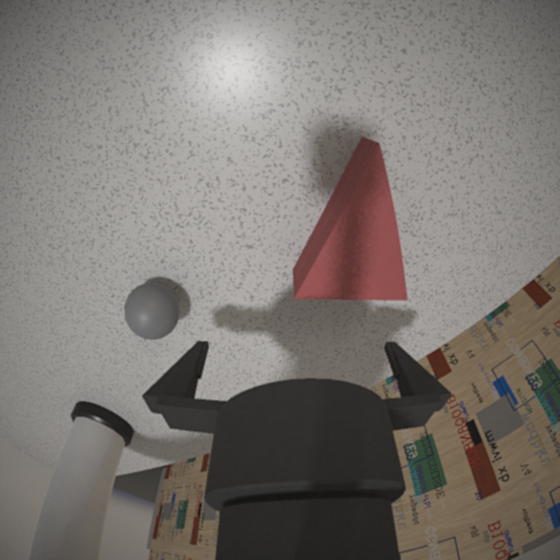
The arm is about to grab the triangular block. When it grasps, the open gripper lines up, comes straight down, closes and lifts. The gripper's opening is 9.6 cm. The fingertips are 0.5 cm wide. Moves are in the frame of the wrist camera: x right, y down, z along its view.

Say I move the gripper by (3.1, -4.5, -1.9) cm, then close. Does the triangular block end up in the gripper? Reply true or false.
false
